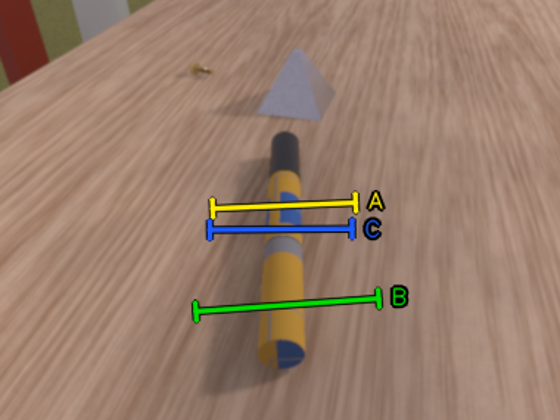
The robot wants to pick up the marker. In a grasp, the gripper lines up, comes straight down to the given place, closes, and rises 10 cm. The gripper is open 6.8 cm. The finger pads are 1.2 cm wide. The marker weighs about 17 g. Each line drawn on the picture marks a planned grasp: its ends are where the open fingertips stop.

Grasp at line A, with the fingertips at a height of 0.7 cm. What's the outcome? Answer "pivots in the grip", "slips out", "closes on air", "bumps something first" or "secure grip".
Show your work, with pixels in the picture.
Open fingertips: (212, 208) and (355, 202)
Way in: clear.
The fingers overlap it by 0.9 cm from their tips.
Width at the pads: 1.6 cm
Once gripped, the pads press on it head-on.
Weight: about 17 g
Center of mass: (283, 221), 1.3 cm horizontally from the middle of where it's gripped
The pads can hold that.
Answer: secure grip
